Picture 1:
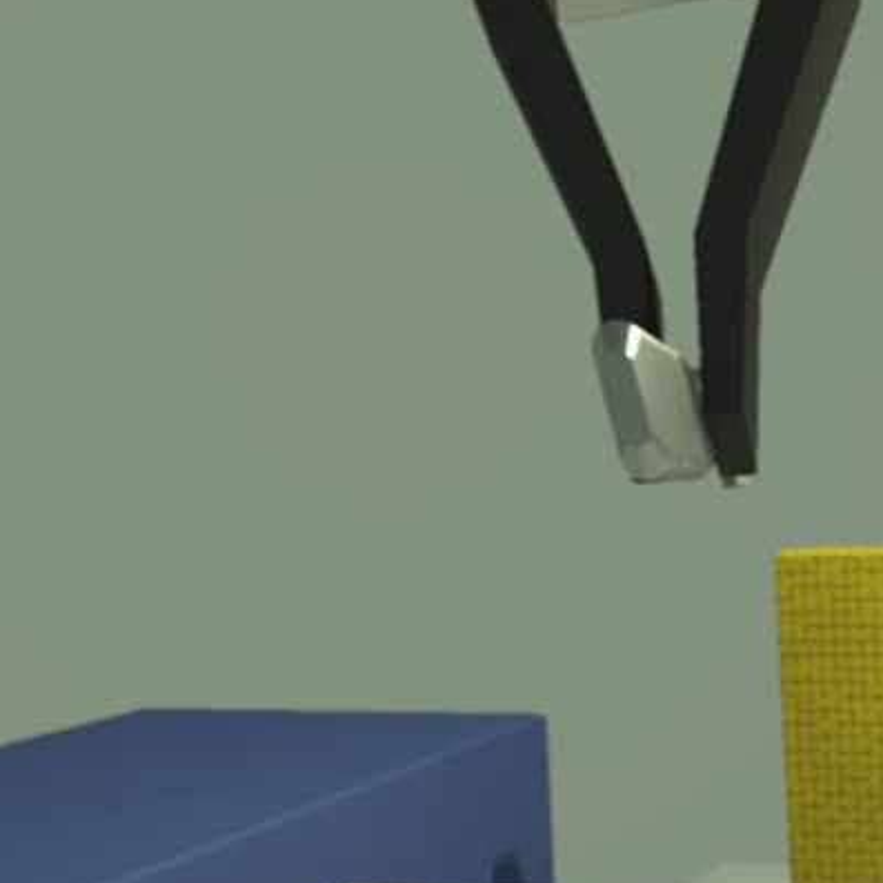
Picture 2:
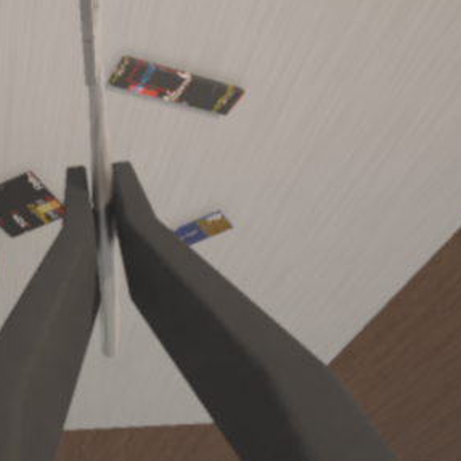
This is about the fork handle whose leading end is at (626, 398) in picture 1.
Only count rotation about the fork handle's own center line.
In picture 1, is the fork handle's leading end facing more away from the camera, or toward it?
toward
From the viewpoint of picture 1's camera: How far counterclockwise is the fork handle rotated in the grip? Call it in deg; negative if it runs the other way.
+10
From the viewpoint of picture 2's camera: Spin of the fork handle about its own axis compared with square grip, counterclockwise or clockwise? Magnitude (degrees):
clockwise, 10 degrees
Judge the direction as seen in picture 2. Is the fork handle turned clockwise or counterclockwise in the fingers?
clockwise
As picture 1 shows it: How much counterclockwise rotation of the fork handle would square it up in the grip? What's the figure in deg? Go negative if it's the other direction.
-10
